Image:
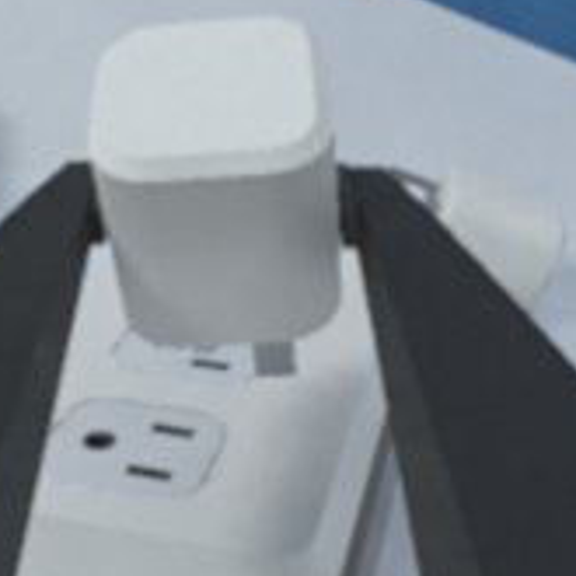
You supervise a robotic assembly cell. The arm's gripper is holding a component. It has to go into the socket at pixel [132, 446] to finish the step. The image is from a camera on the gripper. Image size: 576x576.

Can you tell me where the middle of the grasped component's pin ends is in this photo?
[242, 342]
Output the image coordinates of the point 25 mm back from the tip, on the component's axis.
[228, 235]
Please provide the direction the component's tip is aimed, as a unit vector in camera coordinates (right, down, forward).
[0.09, 0.79, 0.61]
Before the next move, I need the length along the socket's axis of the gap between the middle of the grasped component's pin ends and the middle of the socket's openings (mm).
23.5
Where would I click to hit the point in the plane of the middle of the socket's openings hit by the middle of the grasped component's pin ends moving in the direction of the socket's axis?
[239, 473]
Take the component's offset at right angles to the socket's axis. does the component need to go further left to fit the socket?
yes
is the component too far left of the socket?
no
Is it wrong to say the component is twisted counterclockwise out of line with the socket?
No
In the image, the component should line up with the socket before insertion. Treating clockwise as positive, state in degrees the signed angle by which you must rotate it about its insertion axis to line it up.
+15.2°
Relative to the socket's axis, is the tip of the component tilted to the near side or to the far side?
far side
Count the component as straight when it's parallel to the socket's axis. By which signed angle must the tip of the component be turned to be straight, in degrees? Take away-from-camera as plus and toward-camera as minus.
-24.2°
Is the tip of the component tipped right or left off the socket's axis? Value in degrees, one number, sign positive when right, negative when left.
+6.5
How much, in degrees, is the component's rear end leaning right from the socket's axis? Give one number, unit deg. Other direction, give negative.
-6.5
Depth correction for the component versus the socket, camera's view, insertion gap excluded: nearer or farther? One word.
farther
